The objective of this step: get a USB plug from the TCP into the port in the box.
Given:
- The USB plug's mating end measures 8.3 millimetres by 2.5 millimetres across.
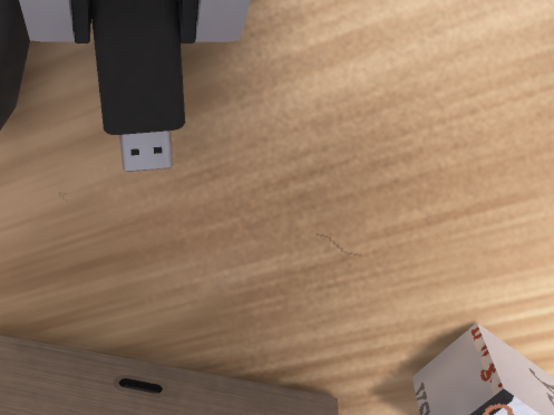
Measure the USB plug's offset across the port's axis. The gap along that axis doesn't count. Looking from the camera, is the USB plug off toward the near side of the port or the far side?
Near side
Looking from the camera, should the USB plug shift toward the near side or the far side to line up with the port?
Far side
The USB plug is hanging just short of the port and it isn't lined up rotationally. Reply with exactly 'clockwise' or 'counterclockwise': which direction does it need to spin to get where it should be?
clockwise
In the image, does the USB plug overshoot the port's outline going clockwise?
No.
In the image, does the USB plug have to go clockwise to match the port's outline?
Yes.
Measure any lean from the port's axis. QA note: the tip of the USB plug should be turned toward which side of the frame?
Left
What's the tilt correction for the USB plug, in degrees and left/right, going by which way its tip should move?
7° left
